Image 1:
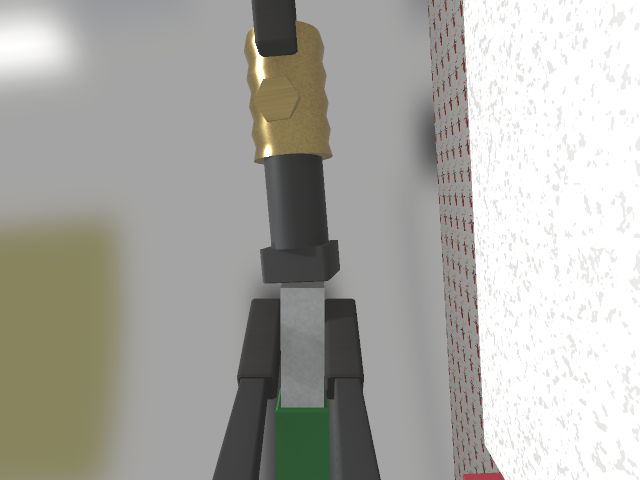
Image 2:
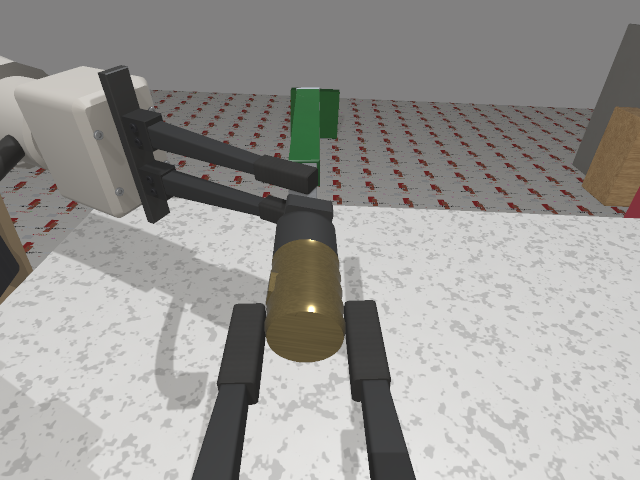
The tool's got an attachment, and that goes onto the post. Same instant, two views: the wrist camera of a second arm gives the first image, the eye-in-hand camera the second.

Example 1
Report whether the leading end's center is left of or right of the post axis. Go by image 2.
Right
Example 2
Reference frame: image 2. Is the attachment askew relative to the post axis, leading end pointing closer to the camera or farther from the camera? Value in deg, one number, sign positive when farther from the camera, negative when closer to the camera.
5
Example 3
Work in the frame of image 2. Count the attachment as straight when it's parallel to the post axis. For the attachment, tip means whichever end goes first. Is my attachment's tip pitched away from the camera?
Yes.
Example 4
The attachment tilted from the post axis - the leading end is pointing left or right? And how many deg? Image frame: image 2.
1° left
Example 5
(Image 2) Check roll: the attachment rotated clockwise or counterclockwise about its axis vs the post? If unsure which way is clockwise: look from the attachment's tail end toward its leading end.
Clockwise
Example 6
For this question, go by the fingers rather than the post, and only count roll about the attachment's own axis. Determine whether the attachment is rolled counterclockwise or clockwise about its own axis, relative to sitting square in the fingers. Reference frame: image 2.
Clockwise
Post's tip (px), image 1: [303, 283]
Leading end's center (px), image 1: [303, 276]
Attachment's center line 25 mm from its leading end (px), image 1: [296, 193]
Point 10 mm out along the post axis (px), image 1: [302, 250]
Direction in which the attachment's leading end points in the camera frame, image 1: [0.08, 0.99, 0.07]
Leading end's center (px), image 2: [306, 216]
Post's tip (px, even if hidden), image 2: [302, 214]
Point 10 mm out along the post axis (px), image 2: [301, 227]
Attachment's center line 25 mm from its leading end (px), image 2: [305, 249]
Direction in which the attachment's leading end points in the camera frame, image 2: [-0.02, -0.55, 0.83]
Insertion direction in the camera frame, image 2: [0.00, -0.62, 0.79]
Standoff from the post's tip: 1.8 mm
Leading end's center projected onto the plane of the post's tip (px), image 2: [306, 214]
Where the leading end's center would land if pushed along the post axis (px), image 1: [303, 282]
